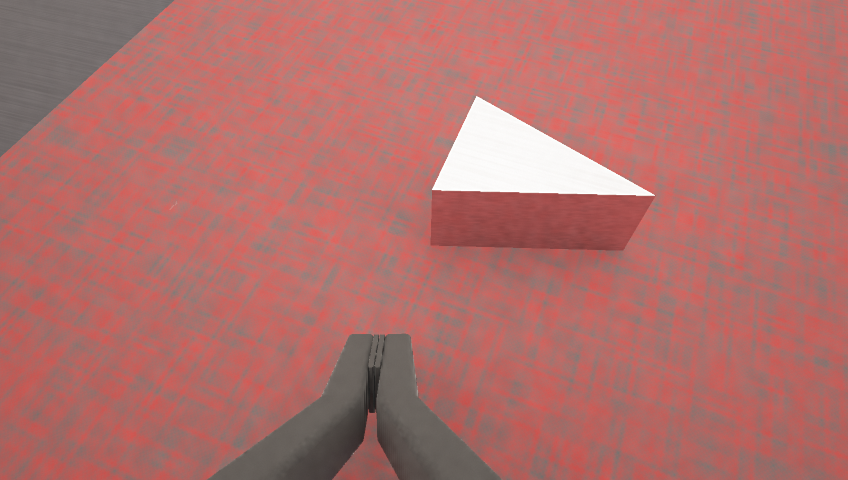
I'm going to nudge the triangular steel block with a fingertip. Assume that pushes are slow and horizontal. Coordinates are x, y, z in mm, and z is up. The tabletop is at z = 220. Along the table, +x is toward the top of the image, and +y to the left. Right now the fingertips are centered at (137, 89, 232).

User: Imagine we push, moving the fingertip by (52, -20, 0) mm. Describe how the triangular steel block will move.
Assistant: It slides, and turns clockwise by about 25° (seen from above).

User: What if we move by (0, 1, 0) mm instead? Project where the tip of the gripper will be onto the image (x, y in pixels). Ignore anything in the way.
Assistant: (377, 355)
